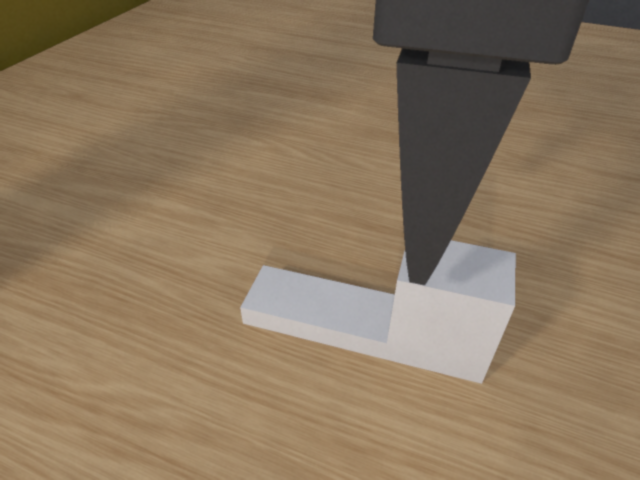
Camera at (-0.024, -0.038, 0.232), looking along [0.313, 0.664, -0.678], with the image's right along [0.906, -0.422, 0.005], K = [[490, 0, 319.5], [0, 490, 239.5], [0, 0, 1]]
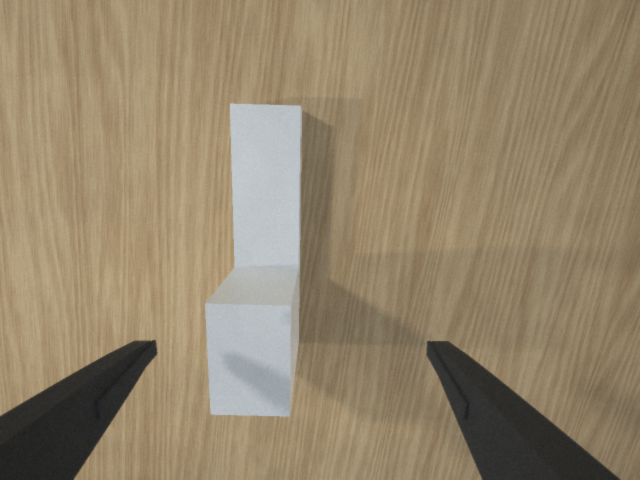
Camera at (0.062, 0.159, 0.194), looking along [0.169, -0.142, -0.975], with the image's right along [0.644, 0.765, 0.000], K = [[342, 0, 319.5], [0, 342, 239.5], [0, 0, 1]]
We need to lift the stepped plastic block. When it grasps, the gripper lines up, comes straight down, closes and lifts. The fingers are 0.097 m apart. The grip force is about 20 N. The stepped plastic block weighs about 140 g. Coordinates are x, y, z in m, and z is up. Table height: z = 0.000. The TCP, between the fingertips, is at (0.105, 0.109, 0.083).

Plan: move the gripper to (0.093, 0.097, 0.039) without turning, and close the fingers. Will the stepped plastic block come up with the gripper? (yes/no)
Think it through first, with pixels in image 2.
Open fingertips: (163, 296) and (364, 296)
Their height above the table: 0.039 m
Way in: clear.
The fingers overlap it by 0.025 m from their tips.
Width at the pads: 0.035 m
Once gripped, the pads press on it head-on.
Weight: about 140 g
Center of mass: (263, 288), 0.001 m horizontally from the middle of where it's gripped
The pads can hold that.
Answer: yes

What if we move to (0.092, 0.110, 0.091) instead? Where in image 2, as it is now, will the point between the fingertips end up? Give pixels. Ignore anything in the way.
(267, 332)

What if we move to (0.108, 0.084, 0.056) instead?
(259, 353)
